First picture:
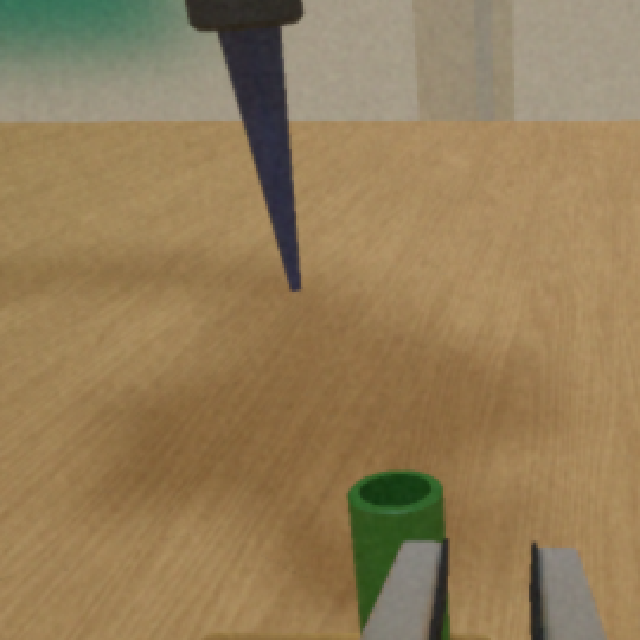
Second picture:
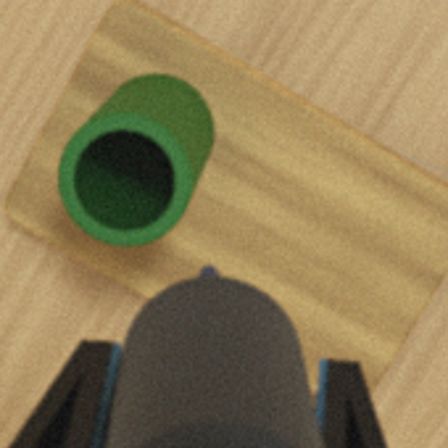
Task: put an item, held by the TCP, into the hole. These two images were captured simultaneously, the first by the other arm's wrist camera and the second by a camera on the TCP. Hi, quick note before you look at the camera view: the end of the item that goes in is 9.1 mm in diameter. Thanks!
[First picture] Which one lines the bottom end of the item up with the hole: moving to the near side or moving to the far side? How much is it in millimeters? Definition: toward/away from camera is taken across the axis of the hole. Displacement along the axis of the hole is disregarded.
Far side, 0.3 mm
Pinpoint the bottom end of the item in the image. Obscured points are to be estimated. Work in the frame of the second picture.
(209, 272)
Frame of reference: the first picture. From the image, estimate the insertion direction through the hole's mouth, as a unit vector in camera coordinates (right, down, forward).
[0.01, 0.91, 0.42]
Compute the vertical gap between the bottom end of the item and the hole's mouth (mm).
37.3 mm
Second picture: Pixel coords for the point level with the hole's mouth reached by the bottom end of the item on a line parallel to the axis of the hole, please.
(228, 212)
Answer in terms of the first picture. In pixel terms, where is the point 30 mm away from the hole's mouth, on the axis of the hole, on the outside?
(383, 327)
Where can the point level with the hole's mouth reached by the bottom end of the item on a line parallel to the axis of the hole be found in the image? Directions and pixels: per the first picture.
(318, 497)
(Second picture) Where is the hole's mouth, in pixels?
(124, 180)
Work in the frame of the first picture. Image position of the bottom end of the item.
(295, 289)
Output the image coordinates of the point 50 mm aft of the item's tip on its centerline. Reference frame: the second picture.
(213, 395)
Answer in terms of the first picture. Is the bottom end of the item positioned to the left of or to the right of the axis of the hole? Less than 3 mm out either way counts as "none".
Left
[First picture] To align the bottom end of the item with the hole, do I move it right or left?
Right
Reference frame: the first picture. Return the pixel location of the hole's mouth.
(395, 489)
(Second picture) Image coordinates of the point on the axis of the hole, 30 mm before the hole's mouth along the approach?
(96, 224)
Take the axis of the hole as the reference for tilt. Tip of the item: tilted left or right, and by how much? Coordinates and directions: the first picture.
Right by 4°
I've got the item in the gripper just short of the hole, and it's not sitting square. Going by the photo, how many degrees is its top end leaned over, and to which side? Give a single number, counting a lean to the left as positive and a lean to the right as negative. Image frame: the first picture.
4°
